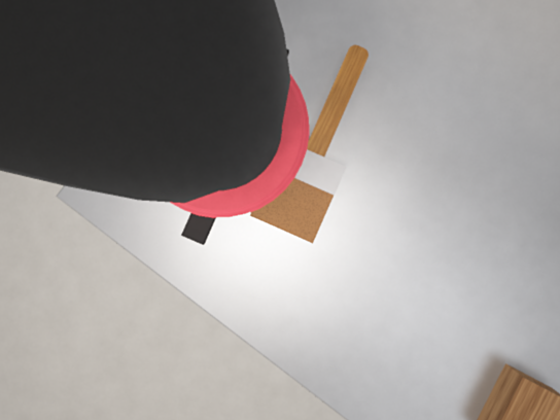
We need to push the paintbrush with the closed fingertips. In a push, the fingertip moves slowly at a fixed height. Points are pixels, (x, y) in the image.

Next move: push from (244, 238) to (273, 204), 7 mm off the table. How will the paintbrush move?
It slides along with almost no turn.
